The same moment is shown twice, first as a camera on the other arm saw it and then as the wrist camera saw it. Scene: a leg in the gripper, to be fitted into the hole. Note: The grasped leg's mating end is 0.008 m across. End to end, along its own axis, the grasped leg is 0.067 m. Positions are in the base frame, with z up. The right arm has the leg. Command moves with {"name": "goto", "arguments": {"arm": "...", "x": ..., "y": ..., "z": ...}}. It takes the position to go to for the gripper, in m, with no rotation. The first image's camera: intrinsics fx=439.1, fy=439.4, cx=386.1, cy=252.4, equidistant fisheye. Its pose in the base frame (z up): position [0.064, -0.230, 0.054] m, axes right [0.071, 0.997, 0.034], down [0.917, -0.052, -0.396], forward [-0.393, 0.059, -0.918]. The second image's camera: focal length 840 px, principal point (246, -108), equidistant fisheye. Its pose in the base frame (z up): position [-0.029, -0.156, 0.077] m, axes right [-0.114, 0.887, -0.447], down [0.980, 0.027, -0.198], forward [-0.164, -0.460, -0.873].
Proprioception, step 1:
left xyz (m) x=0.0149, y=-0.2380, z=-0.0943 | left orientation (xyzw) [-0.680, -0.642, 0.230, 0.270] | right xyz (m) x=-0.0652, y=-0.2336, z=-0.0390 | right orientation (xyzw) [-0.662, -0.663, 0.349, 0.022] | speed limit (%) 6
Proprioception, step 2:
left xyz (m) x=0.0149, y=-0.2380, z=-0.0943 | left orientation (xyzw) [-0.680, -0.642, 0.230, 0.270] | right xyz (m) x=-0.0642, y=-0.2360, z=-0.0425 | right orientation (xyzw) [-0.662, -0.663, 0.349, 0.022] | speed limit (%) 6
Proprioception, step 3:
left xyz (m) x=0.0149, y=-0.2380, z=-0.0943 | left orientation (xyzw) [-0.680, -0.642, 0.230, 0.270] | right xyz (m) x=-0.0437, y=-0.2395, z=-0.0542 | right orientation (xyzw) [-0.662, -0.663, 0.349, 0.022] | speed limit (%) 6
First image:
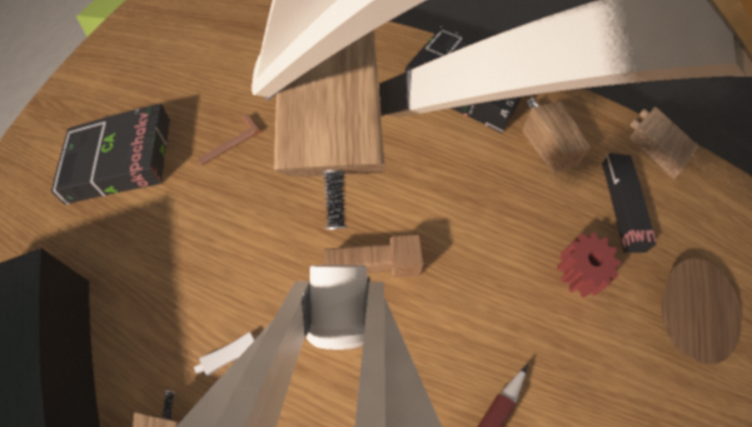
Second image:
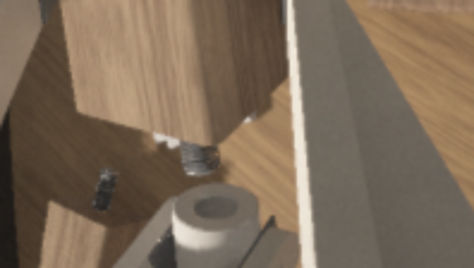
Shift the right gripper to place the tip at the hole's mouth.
{"name": "goto", "arguments": {"arm": "right", "x": -0.0339, "y": -0.2397, "z": -0.0626}}
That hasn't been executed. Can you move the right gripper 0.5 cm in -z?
{"name": "goto", "arguments": {"arm": "right", "x": -0.0437, "y": -0.2395, "z": -0.0592}}
